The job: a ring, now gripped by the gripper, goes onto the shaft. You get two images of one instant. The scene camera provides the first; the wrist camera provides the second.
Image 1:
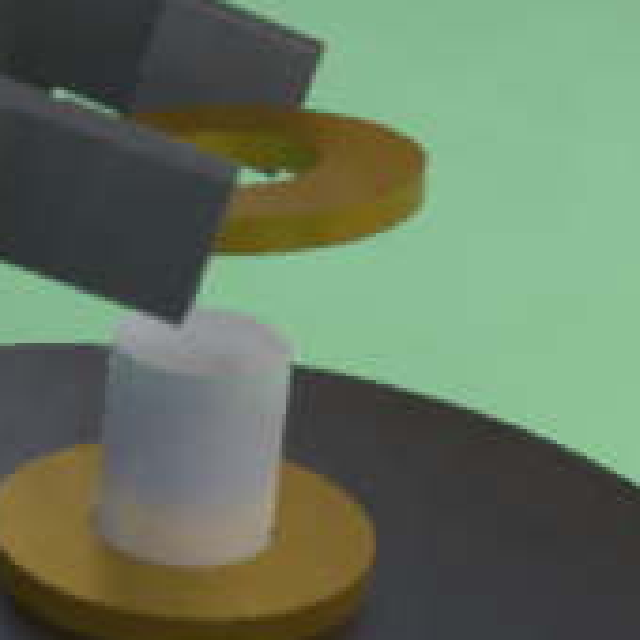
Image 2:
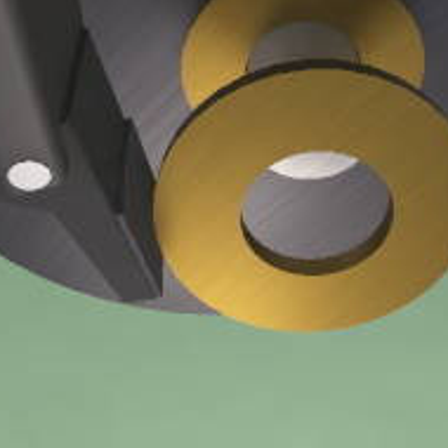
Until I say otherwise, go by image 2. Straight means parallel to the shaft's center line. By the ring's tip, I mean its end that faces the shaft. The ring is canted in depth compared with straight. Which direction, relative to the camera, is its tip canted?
Away from the camera
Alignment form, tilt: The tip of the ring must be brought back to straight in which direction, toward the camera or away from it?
The tip must be brought back 6° toward the camera.
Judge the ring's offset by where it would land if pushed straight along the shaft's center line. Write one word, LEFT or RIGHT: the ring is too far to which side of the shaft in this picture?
LEFT
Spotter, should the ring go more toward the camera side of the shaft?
Yes
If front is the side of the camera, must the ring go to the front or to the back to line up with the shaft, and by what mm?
To the front, 1 mm.
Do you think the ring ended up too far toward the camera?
No
